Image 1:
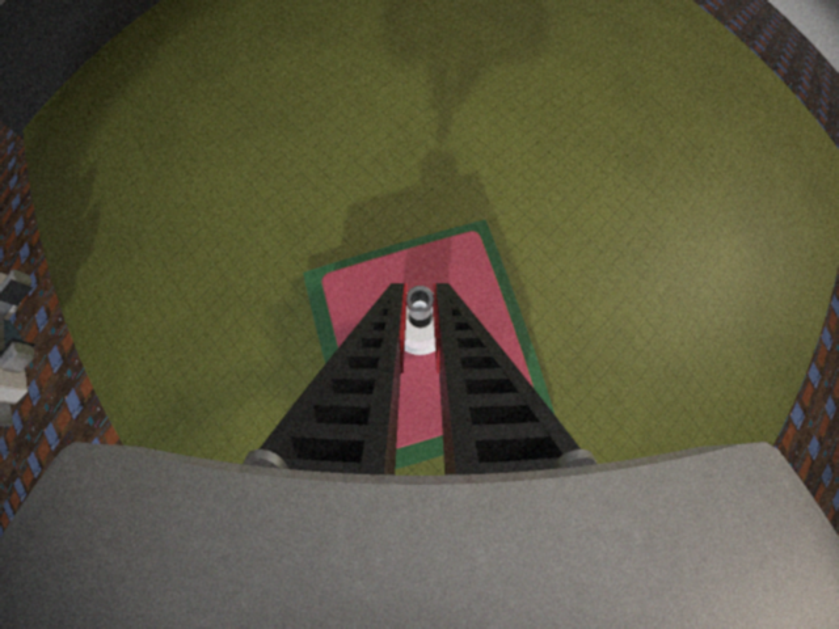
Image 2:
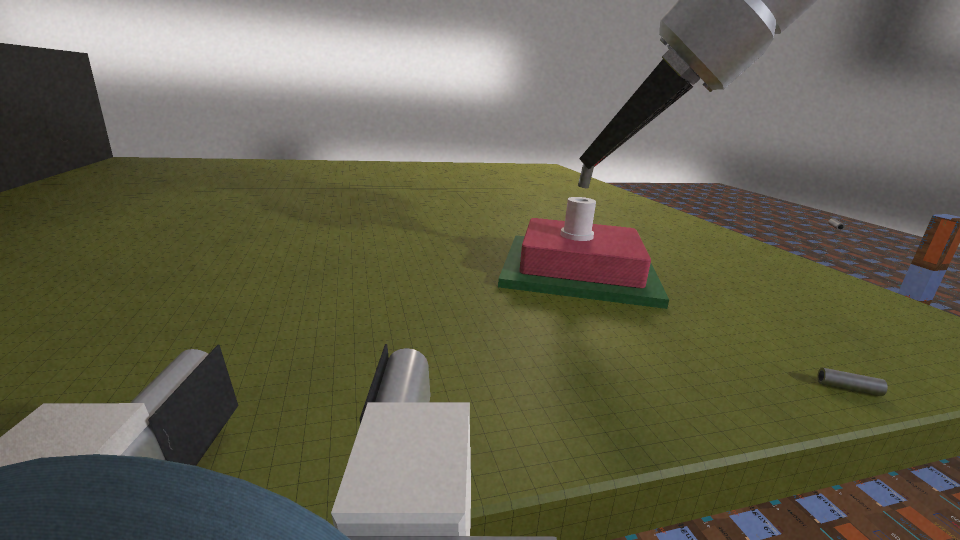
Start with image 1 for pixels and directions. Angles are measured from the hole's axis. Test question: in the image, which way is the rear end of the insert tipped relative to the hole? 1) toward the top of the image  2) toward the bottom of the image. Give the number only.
2
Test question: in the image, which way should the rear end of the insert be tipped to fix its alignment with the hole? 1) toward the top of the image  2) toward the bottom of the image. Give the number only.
1
